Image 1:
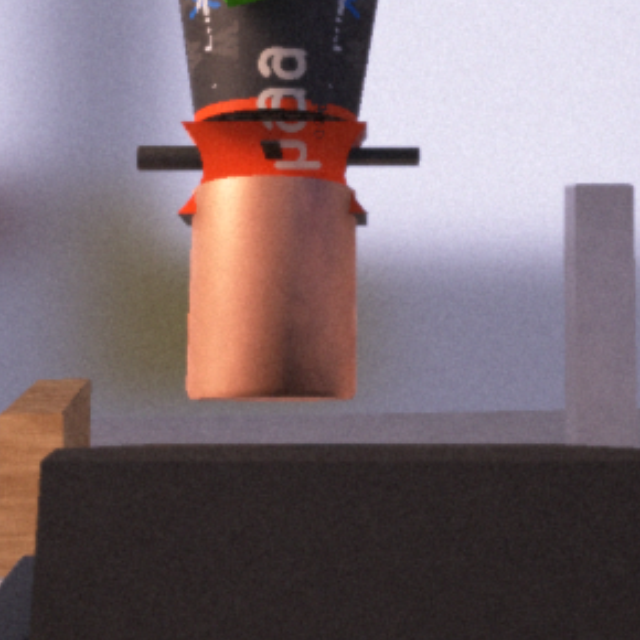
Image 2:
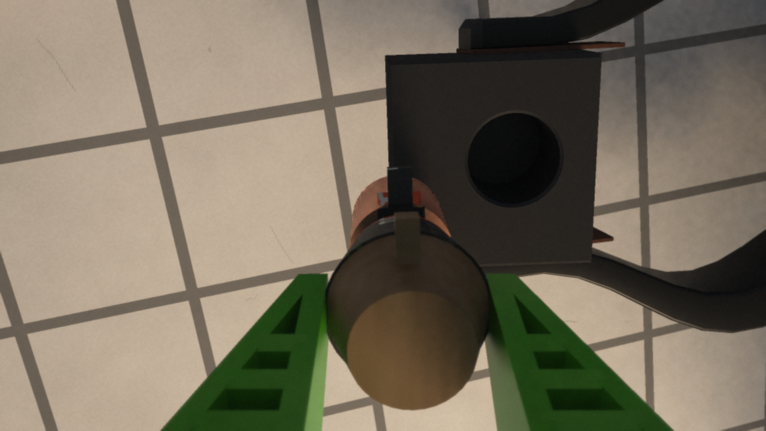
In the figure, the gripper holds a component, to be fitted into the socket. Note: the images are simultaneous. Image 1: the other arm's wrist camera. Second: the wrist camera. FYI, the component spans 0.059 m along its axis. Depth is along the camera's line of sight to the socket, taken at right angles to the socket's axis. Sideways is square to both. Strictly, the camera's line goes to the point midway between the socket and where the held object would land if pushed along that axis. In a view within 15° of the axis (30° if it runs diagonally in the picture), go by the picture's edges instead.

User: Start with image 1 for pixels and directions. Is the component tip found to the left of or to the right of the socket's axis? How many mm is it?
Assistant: Left, 9.3 mm

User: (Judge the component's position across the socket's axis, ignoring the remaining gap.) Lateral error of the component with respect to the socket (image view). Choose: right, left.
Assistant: Left

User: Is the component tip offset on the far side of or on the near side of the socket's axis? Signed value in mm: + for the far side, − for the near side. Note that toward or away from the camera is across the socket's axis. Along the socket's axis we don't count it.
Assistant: 25.0

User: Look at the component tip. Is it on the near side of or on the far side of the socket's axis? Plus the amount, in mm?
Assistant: Far side, 25.0 mm
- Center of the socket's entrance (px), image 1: (369, 446)
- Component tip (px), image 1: (271, 399)
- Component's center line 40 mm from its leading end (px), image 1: (277, 43)
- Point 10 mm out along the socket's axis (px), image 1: (369, 327)
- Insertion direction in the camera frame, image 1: [0.00, 0.97, -0.24]
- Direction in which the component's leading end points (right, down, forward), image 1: [0.00, 0.97, -0.24]
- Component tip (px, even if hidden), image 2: (397, 217)
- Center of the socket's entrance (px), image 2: (514, 159)
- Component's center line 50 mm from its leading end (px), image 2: (408, 320)
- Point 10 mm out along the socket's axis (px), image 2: (524, 170)
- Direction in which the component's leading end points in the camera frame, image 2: [-0.01, -0.28, 0.96]
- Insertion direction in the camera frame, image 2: [-0.01, -0.28, 0.96]
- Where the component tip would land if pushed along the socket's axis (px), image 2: (396, 211)
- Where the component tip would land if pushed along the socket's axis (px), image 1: (271, 443)
